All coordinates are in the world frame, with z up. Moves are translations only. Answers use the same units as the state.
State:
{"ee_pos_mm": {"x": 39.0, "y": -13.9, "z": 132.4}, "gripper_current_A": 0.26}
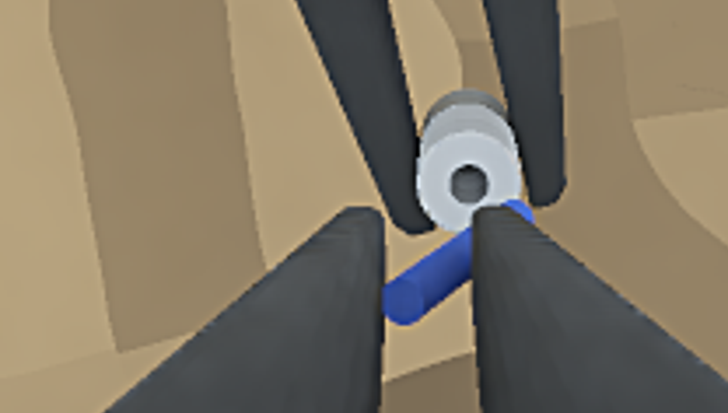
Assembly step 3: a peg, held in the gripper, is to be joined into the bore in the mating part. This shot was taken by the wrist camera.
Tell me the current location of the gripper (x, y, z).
{"x": 39.0, "y": -13.9, "z": 132.4}
